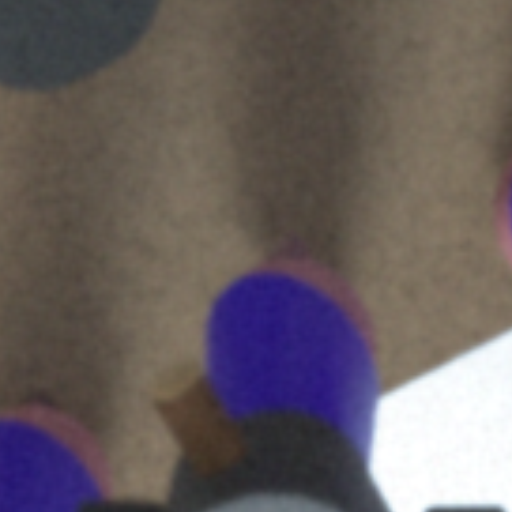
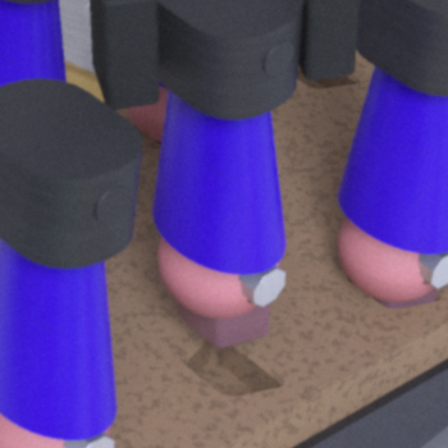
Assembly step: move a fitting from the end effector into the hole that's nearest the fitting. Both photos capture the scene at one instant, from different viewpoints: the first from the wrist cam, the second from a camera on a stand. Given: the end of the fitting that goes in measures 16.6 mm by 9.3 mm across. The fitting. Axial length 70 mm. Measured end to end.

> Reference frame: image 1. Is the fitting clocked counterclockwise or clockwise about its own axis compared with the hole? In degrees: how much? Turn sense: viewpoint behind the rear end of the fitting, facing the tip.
counterclockwise, 1°

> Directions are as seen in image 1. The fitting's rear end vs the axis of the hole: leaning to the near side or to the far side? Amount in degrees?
far side, 4°

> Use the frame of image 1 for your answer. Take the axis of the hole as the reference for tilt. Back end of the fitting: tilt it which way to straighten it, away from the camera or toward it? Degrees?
Toward the camera, 4°

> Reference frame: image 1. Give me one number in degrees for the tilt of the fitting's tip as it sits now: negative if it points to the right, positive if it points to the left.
-7°

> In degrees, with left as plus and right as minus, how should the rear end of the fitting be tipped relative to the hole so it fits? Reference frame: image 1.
-7°

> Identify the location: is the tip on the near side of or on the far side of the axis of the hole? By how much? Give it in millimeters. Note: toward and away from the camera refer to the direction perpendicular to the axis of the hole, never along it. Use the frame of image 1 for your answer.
near side, 6.2 mm

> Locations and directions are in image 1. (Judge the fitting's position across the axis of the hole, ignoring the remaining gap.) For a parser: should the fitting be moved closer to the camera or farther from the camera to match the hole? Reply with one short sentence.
It should be moved farther from the camera.
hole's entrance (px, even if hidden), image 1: (294, 333)
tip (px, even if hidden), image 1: (293, 298)
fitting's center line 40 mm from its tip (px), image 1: (292, 450)
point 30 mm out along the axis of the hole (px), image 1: (320, 418)
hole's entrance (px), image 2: (228, 366)
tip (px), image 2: (217, 320)
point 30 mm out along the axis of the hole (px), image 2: (243, 223)
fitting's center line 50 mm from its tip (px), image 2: (219, 91)
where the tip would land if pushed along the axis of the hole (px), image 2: (215, 342)
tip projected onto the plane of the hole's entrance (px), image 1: (290, 287)
